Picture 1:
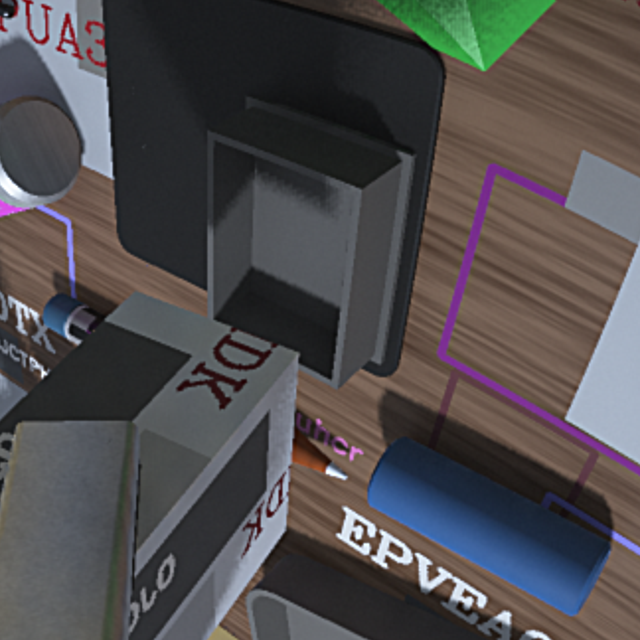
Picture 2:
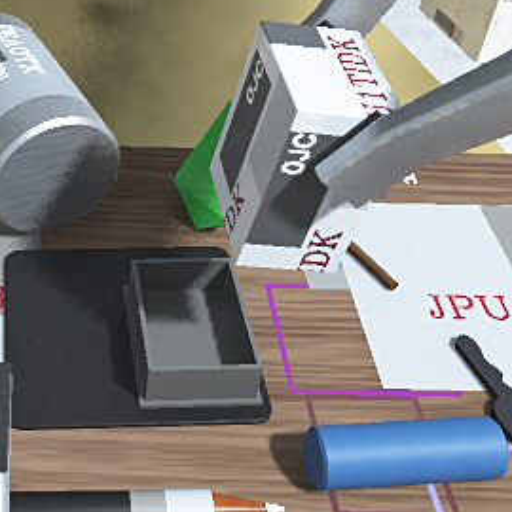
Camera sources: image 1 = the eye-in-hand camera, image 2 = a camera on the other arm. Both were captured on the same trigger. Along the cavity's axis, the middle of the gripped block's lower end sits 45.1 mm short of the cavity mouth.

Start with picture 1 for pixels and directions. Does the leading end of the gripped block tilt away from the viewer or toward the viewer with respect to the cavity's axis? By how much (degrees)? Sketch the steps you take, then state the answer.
Leading end at (216, 415)
20 mm back along its center line: (156, 486)
If it were straight, that would be at (144, 477)
The difference has a component of 3.2 px toward the viewer
At about 2.76 px/mm, that's 3.2 / 2.76 = 1.2 mm
Its rear end leans asin(1.2 / 20) = 3° that way, so its leading end points away from the viewer
Answer: 3 degrees away
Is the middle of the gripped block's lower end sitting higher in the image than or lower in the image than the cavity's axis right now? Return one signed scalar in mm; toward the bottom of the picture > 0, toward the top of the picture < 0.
+16.7
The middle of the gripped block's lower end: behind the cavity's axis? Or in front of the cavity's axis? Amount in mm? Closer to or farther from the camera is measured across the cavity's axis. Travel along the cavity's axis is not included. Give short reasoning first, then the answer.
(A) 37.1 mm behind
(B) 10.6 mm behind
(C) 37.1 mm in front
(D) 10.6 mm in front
Picture 1: leading end at (216, 415), cavity at (275, 263)
Picture 2: leading end at (268, 218), cavity at (193, 310)
Let g be the gap along the axis, d the offset away from picture 1's camera, and s the offset downward in picture 1
s ≈ 16.7 mm
In picture 1 it looks 25.4 mm out along the axis: 0.74 g + 0.68 d - 0.04 s = 25.4
In picture 2 it looks 34.1 mm out along the axis: 0.69 g - 0.68 d - 0.25 s = 34.1
Solving: g = 45.0 mm, d = -10.6 mm
Answer: D
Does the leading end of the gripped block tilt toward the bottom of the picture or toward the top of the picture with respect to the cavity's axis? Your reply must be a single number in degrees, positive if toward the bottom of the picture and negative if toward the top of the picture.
-7
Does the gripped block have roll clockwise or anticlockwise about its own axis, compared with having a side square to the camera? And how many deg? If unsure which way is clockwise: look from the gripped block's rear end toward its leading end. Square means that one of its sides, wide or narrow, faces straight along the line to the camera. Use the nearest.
27 degrees anticlockwise
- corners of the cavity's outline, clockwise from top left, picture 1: (213, 139), (353, 194), (331, 380), (213, 319)
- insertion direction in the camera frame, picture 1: [0.64, -0.57, 0.52]
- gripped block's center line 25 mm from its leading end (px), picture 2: (292, 160)
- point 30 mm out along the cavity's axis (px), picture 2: (202, 250)
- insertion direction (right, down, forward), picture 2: [-0.01, 0.78, 0.62]
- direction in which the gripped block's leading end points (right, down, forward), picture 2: [-0.14, 0.76, 0.63]
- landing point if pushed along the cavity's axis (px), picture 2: (248, 311)
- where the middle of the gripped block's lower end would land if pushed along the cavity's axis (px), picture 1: (349, 302)
